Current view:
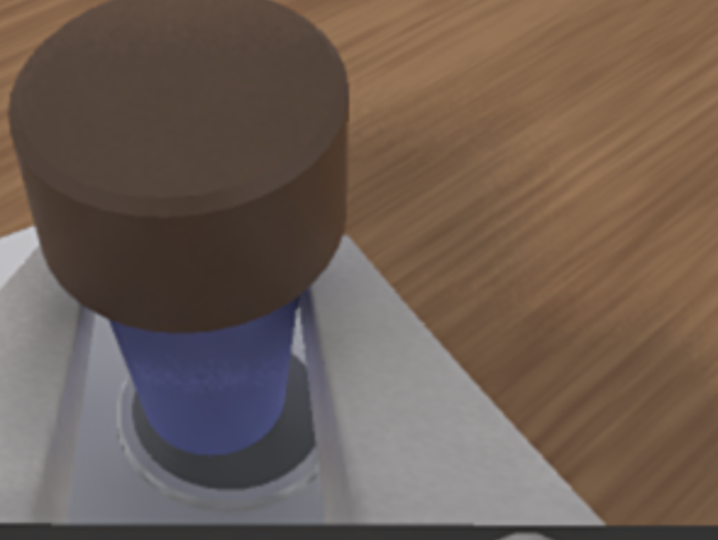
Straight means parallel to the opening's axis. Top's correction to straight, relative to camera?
5° away from the camera.
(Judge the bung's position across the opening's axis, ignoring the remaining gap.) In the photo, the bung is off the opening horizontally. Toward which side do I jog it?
The right side
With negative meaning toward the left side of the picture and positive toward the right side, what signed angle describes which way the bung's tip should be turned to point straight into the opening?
-4°
